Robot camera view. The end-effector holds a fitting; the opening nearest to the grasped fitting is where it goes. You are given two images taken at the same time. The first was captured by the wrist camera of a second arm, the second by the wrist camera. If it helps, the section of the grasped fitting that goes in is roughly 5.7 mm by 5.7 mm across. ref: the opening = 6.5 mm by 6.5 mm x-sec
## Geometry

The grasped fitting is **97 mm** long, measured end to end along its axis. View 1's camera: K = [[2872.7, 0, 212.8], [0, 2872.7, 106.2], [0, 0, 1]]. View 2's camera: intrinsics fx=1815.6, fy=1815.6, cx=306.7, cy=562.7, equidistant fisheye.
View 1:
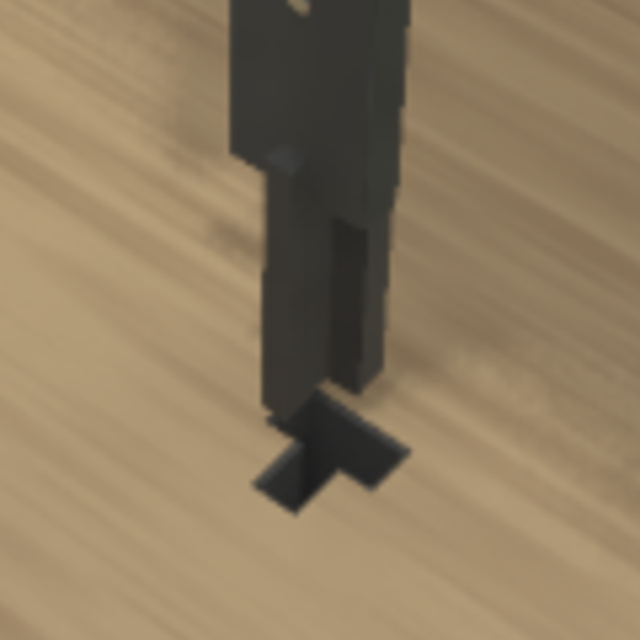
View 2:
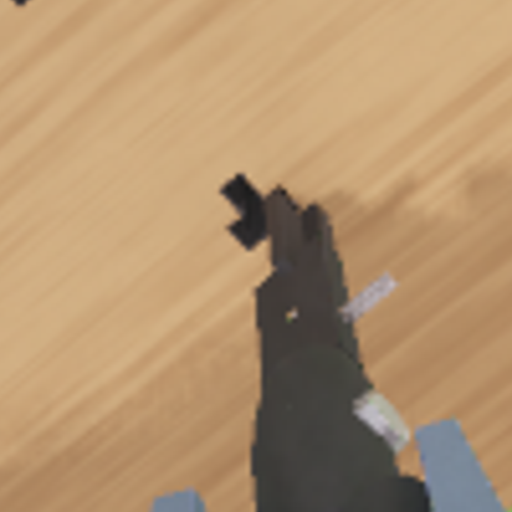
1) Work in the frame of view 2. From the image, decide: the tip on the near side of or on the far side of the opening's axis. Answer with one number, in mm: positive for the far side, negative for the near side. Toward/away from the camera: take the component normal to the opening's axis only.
0.5
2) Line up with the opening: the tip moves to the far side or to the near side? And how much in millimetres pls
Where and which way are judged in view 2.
0.5 mm to the near side
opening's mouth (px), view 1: (316,457)
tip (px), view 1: (306,381)
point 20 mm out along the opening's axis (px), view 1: (326,200)
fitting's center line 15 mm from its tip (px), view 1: (312,189)
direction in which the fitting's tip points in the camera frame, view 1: [0.00, 0.69, 0.73]
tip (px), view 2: (288,212)
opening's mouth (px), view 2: (252,206)
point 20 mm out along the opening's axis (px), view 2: (258,279)
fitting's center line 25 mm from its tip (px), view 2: (302,309)
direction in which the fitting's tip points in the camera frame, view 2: [-0.06, -0.51, 0.86]
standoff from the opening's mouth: 1.8 mm
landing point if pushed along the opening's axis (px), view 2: (288,206)
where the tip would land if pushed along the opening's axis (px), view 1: (305,402)
